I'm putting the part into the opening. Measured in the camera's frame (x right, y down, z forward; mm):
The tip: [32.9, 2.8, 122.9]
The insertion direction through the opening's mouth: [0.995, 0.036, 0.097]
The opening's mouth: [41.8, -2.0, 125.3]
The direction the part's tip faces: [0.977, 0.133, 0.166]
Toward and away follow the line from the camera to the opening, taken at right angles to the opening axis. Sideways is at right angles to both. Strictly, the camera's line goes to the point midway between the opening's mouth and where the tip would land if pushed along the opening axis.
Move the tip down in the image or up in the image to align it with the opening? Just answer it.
up
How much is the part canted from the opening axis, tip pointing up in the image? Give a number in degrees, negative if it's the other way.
-6
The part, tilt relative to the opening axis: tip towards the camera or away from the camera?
away
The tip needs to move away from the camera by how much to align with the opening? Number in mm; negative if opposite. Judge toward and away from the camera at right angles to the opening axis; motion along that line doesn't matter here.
2
